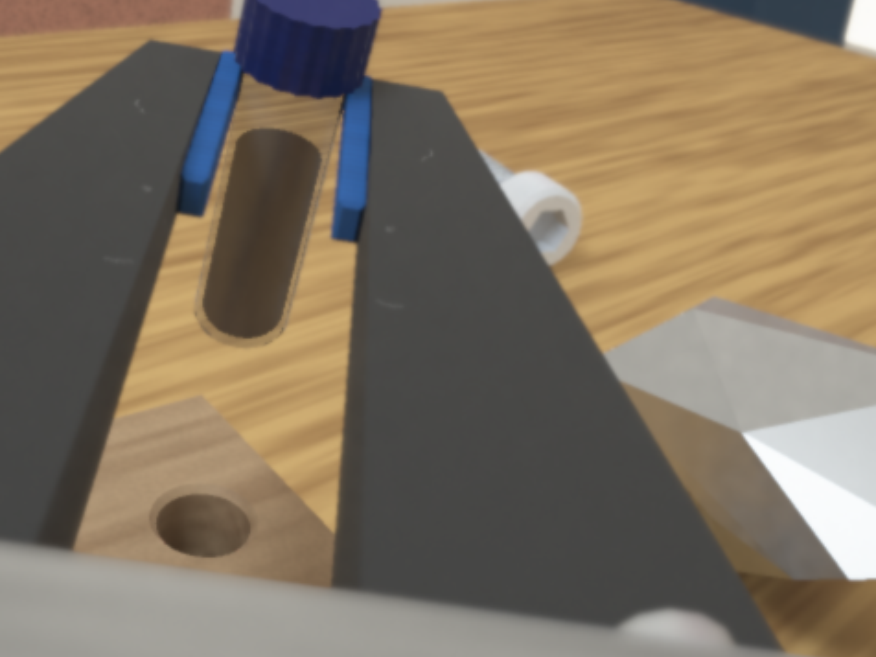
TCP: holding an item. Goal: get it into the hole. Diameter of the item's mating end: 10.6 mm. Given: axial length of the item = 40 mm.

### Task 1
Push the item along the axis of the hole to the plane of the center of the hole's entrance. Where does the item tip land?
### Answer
[204, 534]

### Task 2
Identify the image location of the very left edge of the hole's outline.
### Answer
[157, 512]

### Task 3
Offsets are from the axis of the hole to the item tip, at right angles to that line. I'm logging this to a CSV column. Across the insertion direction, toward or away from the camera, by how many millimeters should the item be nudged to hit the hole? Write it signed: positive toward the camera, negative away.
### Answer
-2.7

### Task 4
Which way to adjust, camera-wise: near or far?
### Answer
Far.

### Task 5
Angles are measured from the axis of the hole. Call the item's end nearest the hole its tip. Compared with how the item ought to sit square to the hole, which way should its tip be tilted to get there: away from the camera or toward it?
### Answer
Toward it

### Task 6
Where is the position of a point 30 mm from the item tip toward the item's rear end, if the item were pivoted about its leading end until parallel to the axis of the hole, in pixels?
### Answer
[281, 69]

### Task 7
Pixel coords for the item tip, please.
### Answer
[239, 319]

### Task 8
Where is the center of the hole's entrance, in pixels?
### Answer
[204, 519]

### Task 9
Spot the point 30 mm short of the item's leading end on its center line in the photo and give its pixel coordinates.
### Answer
[293, 89]

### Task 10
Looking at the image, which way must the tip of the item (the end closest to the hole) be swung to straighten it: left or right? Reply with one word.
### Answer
right

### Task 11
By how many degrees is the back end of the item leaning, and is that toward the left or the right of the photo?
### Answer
3°, toward the right.

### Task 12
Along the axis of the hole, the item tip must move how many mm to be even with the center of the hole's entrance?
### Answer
29.9 mm

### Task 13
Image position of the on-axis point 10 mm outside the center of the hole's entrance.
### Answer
[215, 451]

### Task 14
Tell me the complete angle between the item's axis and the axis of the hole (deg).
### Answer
9 deg
